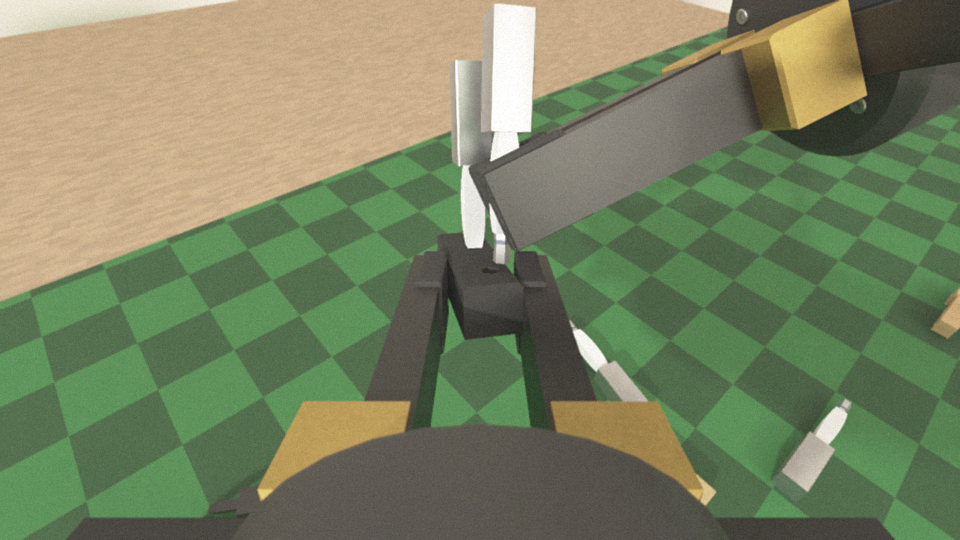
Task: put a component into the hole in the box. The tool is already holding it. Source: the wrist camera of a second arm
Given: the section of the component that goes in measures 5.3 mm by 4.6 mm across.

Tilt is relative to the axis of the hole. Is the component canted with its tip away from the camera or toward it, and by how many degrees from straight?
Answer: Tip toward the camera, 6°
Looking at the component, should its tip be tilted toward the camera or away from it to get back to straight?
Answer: away
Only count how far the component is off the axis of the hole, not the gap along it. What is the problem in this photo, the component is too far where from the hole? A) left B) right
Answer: B
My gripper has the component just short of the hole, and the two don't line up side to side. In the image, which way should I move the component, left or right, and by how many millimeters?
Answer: Left, 4 mm
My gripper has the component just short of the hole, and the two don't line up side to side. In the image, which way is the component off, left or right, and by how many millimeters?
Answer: Right, 4 mm
